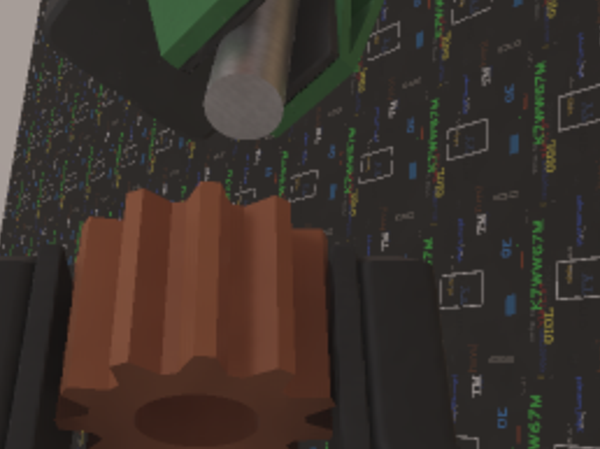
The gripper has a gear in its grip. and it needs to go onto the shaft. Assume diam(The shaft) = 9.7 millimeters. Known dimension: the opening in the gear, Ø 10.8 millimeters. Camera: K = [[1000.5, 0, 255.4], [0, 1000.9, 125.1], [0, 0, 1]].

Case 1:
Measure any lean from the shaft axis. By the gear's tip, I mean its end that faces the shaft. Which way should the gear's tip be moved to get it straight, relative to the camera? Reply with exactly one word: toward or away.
away

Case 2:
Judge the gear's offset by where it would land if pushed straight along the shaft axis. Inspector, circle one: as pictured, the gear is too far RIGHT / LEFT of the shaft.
Left

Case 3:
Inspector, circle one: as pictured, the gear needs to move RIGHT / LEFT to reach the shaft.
Right

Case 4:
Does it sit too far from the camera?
No.

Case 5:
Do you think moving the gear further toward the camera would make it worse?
Yes

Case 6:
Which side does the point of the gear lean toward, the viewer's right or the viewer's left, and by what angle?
The viewer's left, 8.4°

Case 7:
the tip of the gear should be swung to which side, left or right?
right
